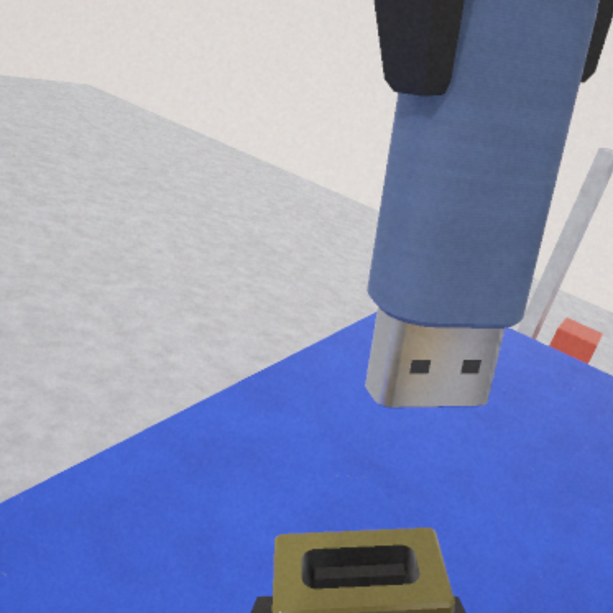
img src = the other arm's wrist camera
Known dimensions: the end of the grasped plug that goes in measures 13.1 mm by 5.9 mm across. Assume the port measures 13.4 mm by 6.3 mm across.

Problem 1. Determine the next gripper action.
Tilt the grasped plug's back end 7.2° left and 4.1° closer to the camera, pivoting on its leading end. Turn it 12.5° clockwise, as seen from its back end. Move the grasped plug 6.6 mm left and 4.0 mm closer to the camera. Then guide it straight in.

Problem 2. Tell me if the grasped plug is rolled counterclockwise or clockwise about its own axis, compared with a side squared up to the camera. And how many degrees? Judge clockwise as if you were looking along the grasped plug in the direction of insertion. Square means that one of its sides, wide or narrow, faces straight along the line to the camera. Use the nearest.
Counterclockwise, 27.9°
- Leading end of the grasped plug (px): (426, 395)
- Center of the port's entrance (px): (359, 566)
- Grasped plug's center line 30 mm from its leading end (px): (483, 109)
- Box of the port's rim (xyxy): [301, 544, 422, 589]
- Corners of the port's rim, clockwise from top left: (301, 549), (413, 544), (422, 583), (302, 589)
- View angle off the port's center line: 46.6°
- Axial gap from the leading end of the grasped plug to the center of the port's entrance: 20.7 mm
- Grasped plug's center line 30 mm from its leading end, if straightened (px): (443, 107)
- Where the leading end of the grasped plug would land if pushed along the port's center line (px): (417, 545)
